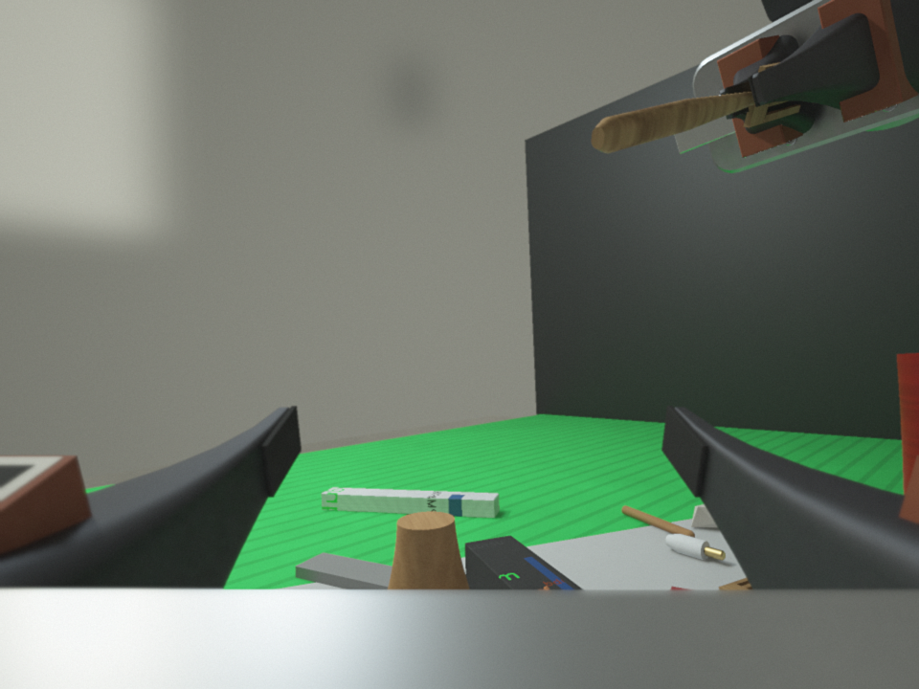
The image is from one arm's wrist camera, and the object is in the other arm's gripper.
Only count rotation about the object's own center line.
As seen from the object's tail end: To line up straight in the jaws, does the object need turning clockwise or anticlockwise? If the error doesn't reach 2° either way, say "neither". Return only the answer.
clockwise
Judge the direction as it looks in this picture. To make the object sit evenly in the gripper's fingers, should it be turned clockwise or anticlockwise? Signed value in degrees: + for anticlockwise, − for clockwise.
30
